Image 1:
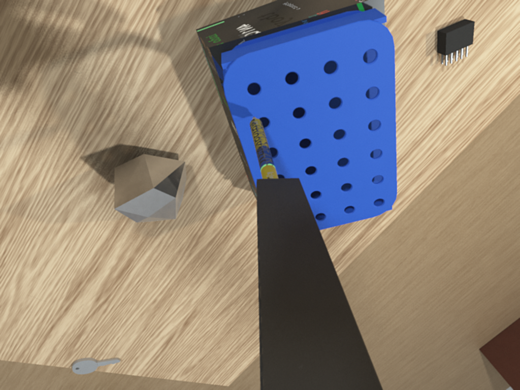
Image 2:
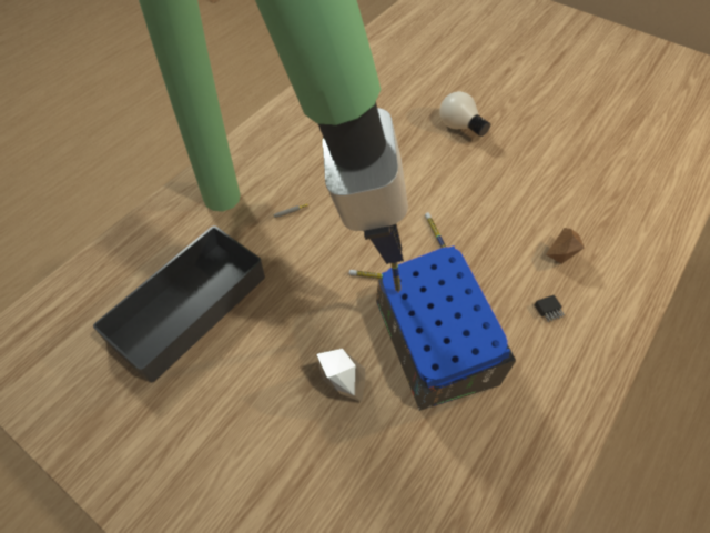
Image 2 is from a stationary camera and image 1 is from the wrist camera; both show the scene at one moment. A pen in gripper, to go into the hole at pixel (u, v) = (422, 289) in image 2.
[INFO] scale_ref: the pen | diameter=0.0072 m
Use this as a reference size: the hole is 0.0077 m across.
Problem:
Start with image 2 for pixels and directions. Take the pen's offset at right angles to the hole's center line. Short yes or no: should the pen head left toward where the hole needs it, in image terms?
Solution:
No
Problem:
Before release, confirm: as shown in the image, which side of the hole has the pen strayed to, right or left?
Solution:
Left
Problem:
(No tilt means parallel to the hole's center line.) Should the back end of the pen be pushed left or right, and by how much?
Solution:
Left, 3°
